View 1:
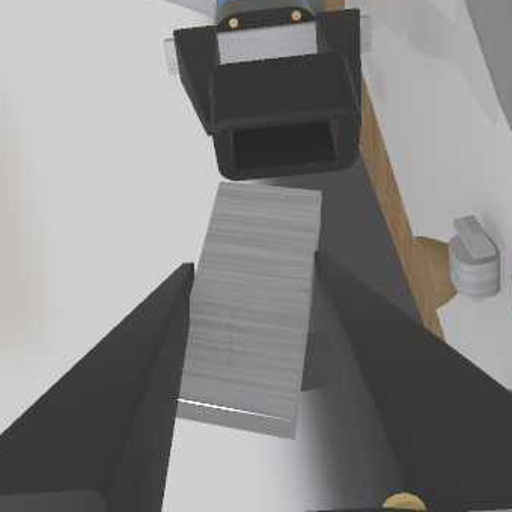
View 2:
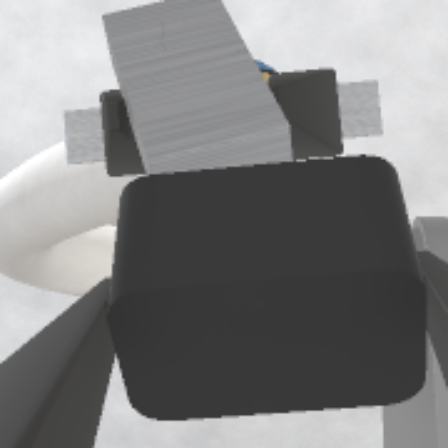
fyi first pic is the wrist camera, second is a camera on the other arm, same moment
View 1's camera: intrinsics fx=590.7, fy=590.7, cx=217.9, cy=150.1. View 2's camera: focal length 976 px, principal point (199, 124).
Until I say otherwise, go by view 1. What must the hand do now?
Swing the held workpiece's rear end 14° right, pivoting on its tip. Shift the held workpiece 6.9 mm right and 5.4 mm farther from the camera. Then guide it straight in.

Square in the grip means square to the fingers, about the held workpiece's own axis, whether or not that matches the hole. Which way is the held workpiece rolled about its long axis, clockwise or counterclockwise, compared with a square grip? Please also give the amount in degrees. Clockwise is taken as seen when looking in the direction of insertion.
0°

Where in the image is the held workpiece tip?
(271, 200)

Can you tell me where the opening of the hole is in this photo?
(284, 146)

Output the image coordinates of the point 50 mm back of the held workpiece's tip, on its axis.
(243, 348)

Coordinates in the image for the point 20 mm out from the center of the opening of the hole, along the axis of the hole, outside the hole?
(290, 190)

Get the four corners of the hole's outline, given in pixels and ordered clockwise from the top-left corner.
(228, 131), (338, 119), (336, 160), (234, 170)

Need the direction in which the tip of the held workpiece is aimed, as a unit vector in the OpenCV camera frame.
[0.21, -0.76, 0.62]

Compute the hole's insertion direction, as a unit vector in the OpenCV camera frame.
[-0.03, -0.75, 0.66]

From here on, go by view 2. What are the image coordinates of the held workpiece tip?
(223, 171)

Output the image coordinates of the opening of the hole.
(258, 235)

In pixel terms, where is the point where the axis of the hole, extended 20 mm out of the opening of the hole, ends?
(254, 171)

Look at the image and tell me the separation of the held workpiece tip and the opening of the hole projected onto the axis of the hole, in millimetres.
27.1 mm

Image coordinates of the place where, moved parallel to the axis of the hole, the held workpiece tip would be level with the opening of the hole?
(225, 256)

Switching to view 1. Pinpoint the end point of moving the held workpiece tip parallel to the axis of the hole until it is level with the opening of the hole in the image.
(264, 138)
